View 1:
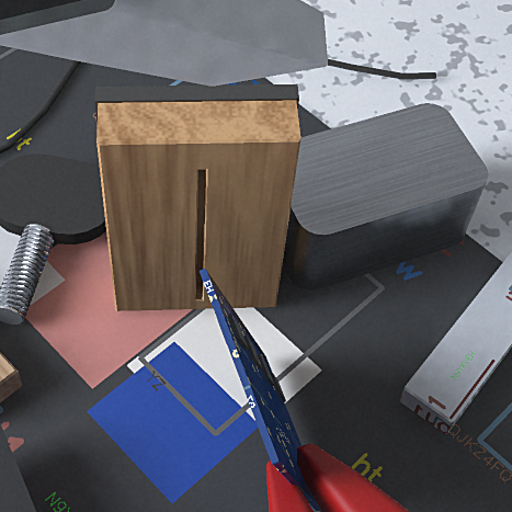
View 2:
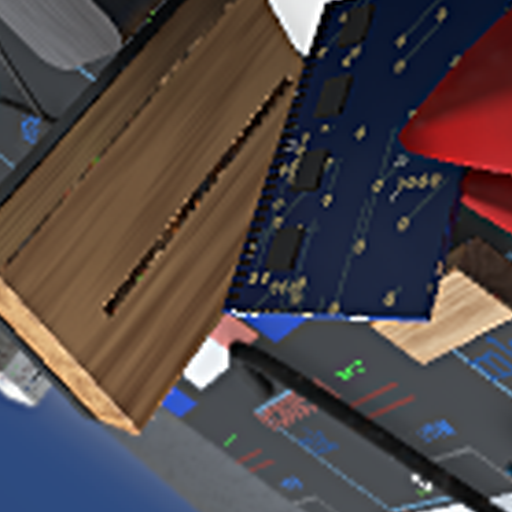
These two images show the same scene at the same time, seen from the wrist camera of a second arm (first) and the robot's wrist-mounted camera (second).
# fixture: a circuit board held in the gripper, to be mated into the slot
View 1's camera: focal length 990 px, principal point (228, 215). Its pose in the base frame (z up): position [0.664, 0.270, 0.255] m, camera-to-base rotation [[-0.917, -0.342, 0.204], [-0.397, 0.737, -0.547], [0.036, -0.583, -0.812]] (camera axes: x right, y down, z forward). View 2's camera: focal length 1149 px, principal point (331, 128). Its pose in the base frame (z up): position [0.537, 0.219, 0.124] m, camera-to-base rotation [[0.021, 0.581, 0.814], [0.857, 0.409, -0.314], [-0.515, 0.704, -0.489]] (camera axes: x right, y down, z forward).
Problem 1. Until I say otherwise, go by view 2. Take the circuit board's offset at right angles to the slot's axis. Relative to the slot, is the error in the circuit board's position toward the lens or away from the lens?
Toward the lens

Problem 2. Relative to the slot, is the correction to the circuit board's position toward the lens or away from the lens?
Away from the lens
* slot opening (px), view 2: (204, 187)

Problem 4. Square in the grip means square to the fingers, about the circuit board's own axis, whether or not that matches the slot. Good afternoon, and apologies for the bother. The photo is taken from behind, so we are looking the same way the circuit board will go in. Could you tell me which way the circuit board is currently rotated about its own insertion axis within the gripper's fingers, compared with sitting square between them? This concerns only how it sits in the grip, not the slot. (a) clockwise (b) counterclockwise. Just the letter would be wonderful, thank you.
b

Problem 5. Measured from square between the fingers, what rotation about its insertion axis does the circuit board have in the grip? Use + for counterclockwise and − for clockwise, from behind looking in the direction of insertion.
19°
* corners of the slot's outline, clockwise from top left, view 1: (198, 171), (206, 171), (202, 299), (195, 299)
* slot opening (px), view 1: (200, 241)
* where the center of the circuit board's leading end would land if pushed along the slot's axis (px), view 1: (231, 251)
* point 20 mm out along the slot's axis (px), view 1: (203, 306)
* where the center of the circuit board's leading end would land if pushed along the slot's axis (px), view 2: (199, 137)

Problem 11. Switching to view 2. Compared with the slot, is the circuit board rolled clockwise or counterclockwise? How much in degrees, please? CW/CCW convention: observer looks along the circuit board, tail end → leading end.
19° counterclockwise

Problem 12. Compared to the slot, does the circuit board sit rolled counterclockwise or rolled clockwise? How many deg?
19° counterclockwise
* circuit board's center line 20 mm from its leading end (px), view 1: (262, 385)
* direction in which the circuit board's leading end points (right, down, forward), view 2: [-0.63, 0.10, 0.77]
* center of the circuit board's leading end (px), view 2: (278, 151)
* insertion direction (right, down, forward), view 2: [-0.76, -0.11, 0.64]
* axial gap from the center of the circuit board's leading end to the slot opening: 20.5 mm
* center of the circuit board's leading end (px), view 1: (235, 317)
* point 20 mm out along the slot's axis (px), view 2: (281, 203)
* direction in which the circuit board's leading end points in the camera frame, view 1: [-0.32, -0.79, 0.52]
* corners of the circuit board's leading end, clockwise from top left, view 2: (322, 7), (328, 11), (229, 309), (222, 306)

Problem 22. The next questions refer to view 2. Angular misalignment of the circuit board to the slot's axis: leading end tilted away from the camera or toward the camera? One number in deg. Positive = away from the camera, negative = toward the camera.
12

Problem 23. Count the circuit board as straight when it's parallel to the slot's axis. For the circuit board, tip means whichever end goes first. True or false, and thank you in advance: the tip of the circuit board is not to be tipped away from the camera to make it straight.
True

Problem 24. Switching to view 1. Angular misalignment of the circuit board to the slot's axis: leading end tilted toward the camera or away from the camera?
toward

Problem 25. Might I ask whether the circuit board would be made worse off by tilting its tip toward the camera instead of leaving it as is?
Yes

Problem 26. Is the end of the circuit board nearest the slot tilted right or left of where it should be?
left

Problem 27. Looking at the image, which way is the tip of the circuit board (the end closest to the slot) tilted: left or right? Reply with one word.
left
